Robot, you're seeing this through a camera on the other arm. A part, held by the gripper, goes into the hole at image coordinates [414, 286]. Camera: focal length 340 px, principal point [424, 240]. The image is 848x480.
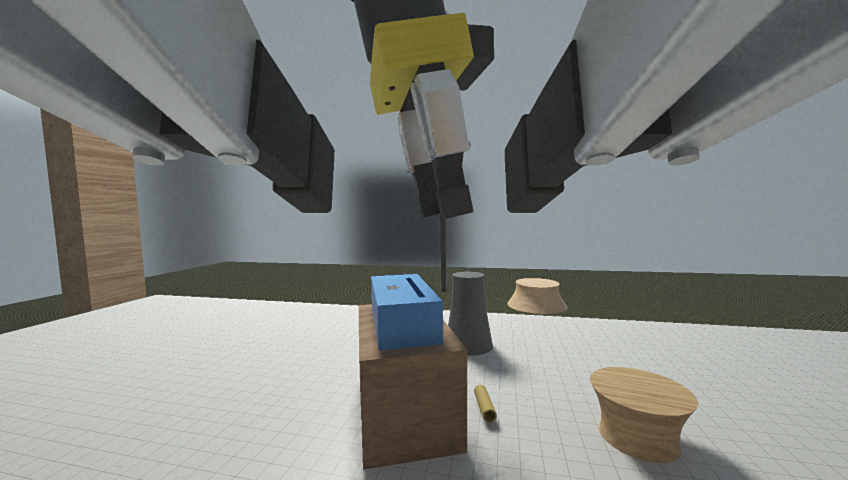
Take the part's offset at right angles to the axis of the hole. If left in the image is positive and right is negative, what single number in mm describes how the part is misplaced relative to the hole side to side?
-24 mm
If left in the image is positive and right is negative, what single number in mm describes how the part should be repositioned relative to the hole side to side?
+24 mm
